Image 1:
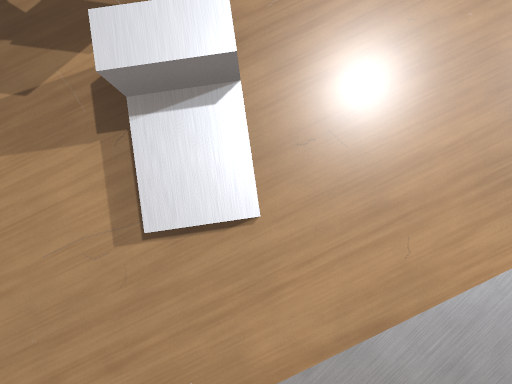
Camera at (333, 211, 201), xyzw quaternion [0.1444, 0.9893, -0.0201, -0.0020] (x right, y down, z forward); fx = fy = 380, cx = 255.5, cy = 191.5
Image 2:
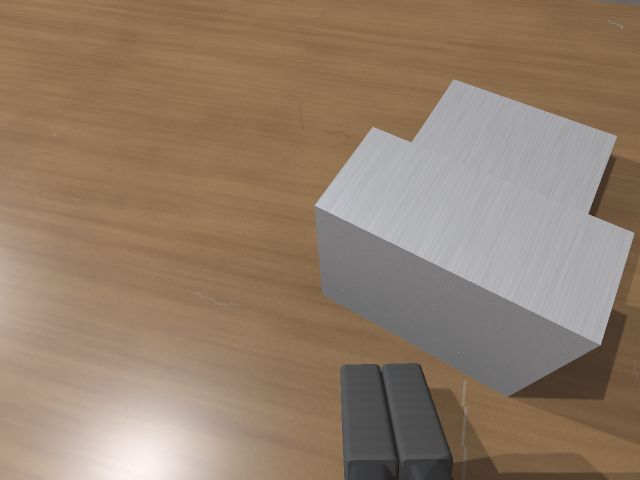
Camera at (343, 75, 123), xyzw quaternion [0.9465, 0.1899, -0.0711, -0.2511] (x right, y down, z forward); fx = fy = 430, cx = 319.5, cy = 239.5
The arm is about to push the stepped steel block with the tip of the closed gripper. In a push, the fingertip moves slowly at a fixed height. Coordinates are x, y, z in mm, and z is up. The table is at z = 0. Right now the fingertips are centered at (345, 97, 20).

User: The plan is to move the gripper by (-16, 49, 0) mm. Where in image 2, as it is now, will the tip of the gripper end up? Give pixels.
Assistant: (383, 207)

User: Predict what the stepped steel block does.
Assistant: It slides, and turns clockwise by about 25° (seen from above).

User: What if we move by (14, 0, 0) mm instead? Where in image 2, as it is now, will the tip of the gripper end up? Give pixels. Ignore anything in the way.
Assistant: (439, 417)

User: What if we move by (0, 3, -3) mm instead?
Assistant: (383, 383)
